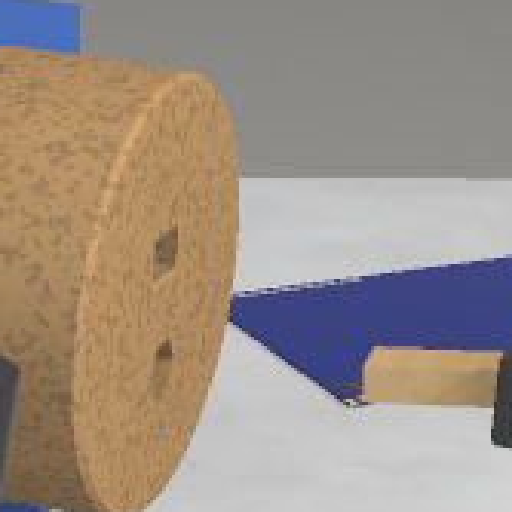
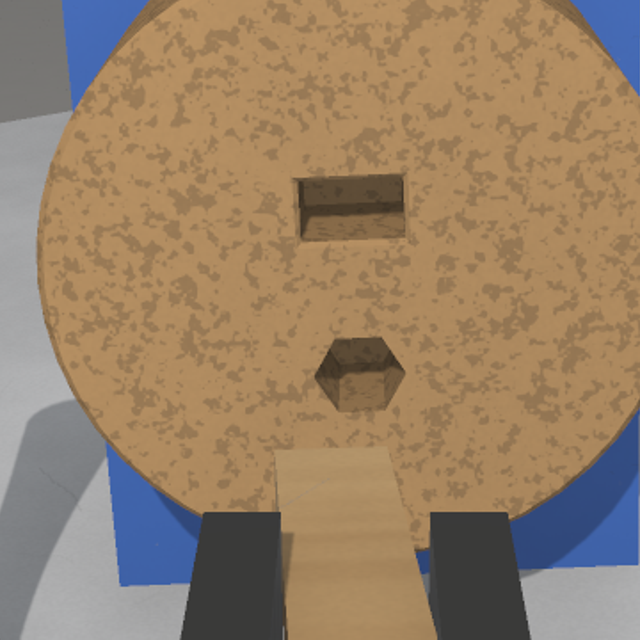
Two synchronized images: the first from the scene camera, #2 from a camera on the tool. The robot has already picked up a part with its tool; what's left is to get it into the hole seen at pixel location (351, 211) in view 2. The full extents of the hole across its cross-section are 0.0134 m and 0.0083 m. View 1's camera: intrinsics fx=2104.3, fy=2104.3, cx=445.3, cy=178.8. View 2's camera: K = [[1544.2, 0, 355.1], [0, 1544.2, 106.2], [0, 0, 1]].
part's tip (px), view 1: (369, 374)
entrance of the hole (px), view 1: (168, 255)
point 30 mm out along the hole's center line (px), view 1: (324, 280)
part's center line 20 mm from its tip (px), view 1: (478, 378)
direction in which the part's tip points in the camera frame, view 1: [-0.99, -0.03, 0.15]
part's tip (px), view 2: (331, 478)
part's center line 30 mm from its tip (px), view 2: (353, 617)
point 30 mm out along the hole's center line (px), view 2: (351, 302)
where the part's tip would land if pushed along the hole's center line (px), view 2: (335, 324)
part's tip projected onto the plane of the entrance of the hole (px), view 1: (158, 338)

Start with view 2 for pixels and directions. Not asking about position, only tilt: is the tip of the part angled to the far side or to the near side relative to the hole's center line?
far side

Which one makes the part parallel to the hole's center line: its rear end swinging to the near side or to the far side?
far side

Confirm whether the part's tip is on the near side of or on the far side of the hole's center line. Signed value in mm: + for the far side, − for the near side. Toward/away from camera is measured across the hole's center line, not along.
15.5

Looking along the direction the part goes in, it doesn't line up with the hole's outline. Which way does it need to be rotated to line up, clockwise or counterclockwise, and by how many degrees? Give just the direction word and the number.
counterclockwise 3

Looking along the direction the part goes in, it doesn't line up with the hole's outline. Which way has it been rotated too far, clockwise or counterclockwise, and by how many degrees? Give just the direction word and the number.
clockwise 3

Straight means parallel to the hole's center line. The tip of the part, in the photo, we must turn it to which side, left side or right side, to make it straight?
right

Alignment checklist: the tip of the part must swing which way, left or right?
right

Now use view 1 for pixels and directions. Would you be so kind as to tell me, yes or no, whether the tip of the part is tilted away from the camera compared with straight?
No

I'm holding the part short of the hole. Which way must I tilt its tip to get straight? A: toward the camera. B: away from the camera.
B

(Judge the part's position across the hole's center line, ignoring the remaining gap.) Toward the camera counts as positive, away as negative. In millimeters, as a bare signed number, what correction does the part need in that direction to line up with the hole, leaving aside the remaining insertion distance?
3.0

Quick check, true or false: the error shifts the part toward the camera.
False
